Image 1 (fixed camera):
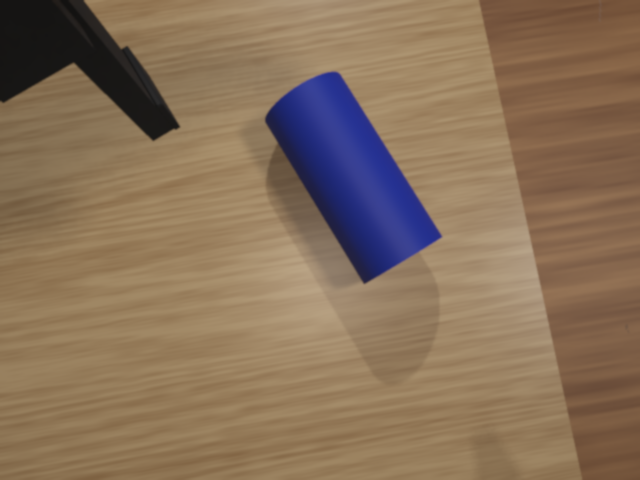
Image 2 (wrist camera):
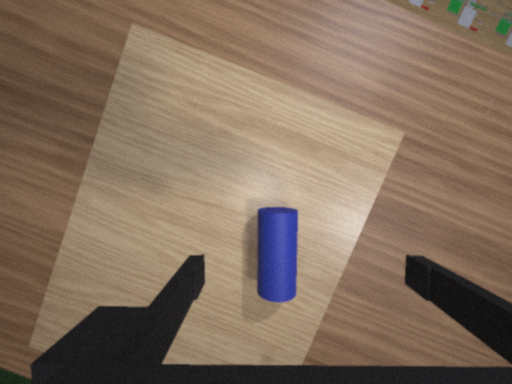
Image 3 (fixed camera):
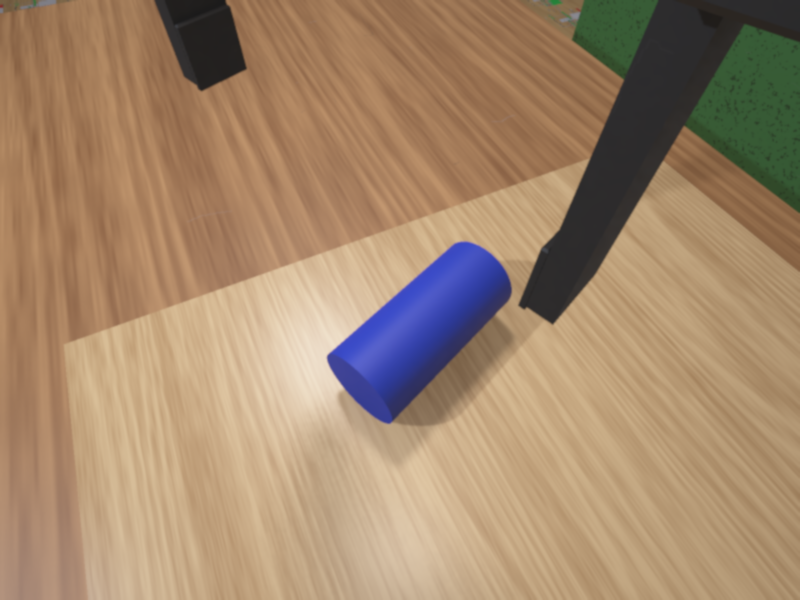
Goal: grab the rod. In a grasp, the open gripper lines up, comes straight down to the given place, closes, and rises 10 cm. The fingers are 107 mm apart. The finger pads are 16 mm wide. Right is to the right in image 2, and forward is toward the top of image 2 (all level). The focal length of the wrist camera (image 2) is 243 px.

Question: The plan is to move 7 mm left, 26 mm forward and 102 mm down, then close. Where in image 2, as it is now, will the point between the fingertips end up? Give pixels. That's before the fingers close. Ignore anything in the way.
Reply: [277, 197]

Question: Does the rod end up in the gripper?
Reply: No.

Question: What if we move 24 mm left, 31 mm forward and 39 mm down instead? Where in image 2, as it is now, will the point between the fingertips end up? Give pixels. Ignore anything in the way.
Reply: [260, 201]

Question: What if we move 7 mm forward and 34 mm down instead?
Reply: [295, 237]
